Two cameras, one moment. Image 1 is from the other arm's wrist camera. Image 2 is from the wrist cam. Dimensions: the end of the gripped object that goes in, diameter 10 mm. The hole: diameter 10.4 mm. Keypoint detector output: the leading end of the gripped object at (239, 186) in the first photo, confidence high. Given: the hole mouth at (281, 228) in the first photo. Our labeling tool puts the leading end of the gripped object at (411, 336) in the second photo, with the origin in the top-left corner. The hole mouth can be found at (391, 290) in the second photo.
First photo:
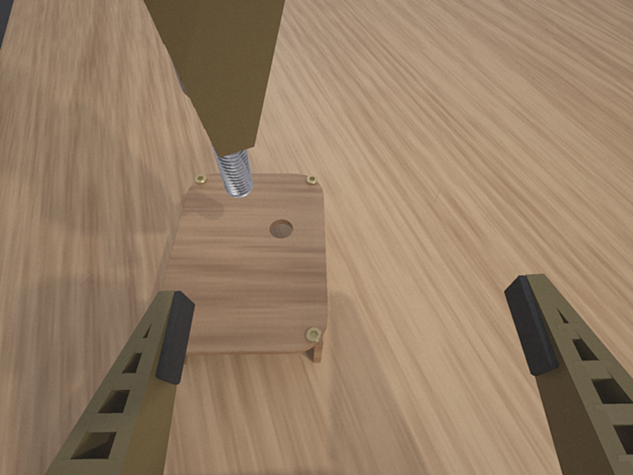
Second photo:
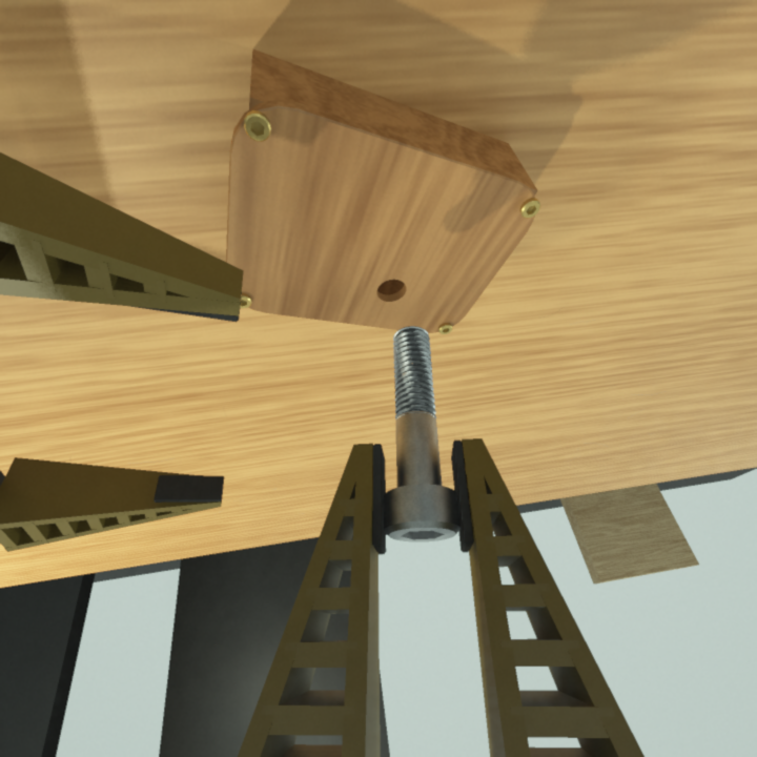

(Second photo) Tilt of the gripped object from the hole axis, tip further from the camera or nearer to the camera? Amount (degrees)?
2° further
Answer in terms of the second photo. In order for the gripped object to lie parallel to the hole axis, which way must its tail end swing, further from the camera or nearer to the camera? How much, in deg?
2° further
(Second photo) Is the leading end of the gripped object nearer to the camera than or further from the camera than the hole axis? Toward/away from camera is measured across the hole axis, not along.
Nearer
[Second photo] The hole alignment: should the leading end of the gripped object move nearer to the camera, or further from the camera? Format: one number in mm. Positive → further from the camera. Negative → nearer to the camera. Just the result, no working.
13.3
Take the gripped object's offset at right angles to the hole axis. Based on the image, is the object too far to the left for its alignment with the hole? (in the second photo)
No
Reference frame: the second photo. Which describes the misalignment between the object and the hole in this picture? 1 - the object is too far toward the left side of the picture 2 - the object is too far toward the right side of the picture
2
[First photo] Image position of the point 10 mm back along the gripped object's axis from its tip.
(234, 169)
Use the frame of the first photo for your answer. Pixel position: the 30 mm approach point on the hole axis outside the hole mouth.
(276, 180)
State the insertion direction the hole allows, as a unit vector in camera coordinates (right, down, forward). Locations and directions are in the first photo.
[-0.02, 0.56, 0.83]
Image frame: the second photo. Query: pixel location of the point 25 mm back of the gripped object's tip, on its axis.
(415, 417)
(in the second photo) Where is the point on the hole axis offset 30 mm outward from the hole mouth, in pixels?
(407, 360)
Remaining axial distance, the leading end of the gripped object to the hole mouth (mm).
31.9 mm
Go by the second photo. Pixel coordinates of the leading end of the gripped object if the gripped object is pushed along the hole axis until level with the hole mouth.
(392, 259)
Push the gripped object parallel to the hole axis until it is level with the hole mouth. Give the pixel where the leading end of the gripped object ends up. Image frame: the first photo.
(251, 237)
